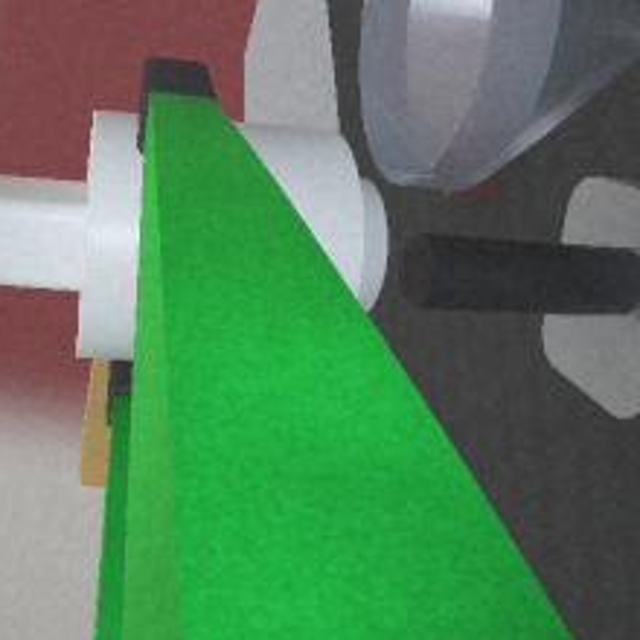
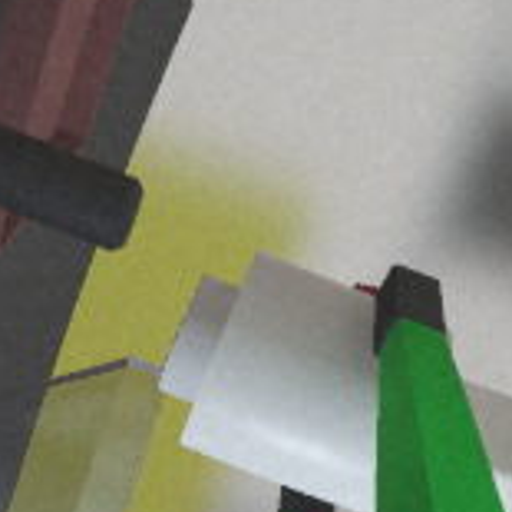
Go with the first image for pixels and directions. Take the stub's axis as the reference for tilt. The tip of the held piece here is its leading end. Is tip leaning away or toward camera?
away
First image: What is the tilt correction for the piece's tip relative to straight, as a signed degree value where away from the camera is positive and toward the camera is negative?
-5°
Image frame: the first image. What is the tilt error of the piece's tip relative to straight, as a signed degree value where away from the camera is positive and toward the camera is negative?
+5°
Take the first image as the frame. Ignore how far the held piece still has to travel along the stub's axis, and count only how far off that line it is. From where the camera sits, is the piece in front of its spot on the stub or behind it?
in front
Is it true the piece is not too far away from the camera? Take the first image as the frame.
Yes
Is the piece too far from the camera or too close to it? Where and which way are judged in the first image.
Too close to the camera, by 19.4 mm.
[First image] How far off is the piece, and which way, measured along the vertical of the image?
3.7 mm toward the top
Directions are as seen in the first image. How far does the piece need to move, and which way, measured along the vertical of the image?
3.7 mm toward the bottom
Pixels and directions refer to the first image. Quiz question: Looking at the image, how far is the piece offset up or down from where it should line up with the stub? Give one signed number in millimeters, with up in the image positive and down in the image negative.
+3.7 mm
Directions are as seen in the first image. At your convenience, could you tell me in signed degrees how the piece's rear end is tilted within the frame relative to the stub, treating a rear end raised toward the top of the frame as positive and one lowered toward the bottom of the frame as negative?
-3°
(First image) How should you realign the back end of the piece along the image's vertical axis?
Tilt it up
